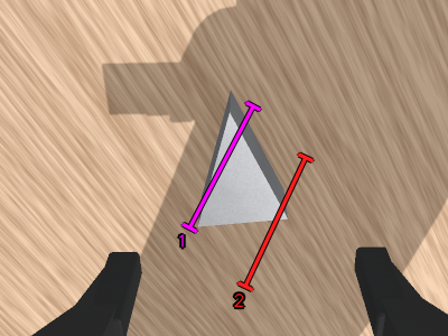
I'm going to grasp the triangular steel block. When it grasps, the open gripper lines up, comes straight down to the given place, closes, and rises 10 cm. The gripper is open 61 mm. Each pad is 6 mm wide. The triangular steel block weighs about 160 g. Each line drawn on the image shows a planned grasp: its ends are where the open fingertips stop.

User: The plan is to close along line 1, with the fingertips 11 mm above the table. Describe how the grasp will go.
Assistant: It's held firmly, and lifts cleanly.
